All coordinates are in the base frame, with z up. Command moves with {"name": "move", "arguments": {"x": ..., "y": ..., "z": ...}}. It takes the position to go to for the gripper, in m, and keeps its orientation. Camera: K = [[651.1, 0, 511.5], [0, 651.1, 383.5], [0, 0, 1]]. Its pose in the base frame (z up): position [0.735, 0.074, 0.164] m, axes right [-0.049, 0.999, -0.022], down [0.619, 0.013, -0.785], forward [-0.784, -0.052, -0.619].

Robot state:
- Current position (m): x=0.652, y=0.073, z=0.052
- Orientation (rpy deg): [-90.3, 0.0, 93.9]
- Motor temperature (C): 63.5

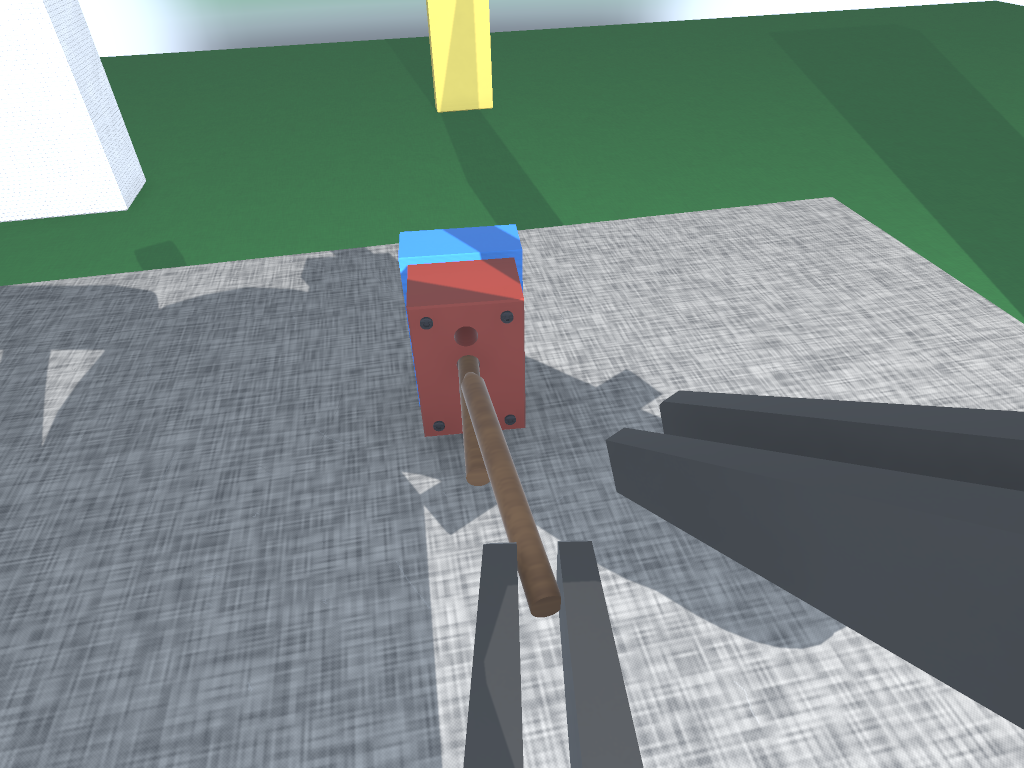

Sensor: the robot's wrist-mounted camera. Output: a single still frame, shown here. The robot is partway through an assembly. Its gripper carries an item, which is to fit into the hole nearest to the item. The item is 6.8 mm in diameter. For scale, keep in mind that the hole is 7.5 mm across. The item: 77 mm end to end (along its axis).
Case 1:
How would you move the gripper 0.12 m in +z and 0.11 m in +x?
{"name": "move", "arguments": {"x": 0.762, "y": 0.073, "z": 0.172}}
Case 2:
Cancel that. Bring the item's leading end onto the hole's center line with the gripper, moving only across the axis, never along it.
{"name": "move", "arguments": {"x": 0.652, "y": 0.073, "z": 0.051}}
